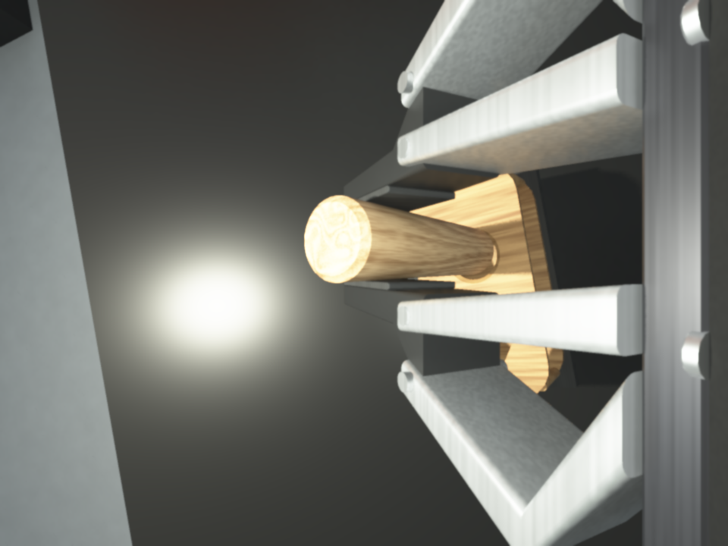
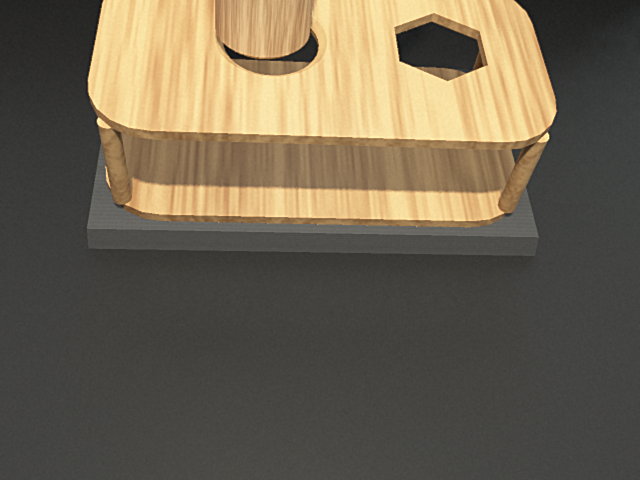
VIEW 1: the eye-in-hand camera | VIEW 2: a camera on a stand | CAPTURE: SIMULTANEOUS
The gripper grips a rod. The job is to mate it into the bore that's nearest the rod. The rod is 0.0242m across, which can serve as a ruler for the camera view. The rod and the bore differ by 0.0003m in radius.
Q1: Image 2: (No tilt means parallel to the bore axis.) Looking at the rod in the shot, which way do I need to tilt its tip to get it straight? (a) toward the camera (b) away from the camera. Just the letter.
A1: b

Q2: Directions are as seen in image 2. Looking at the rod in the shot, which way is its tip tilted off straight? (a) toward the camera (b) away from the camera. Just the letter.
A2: a

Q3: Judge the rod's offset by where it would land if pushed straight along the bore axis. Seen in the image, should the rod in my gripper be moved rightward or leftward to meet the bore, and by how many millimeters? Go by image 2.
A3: Rightward, 2.4 mm

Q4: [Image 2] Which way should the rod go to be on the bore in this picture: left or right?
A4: right

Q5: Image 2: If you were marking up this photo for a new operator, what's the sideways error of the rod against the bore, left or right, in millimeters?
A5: Left, 2.4 mm
